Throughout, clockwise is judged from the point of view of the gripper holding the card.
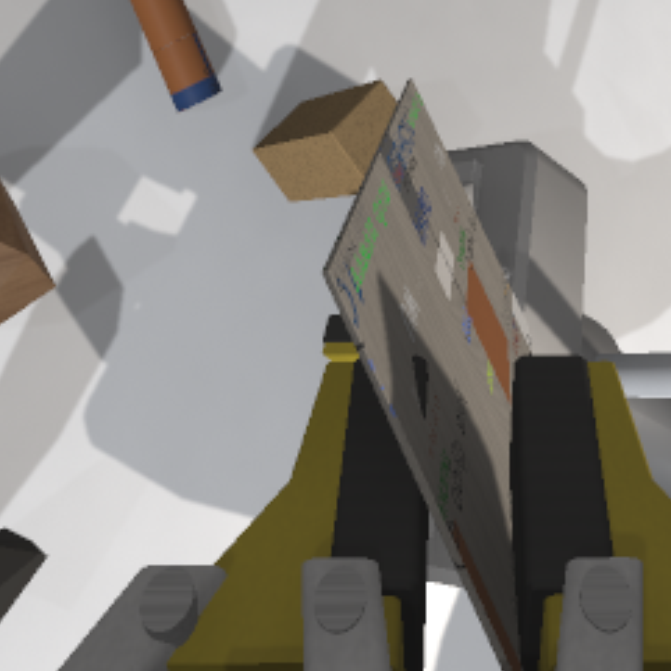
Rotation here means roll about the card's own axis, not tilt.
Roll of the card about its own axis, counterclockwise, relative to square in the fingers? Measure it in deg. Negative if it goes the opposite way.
26
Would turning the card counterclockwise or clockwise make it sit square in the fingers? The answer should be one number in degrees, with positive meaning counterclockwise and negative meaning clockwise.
-26
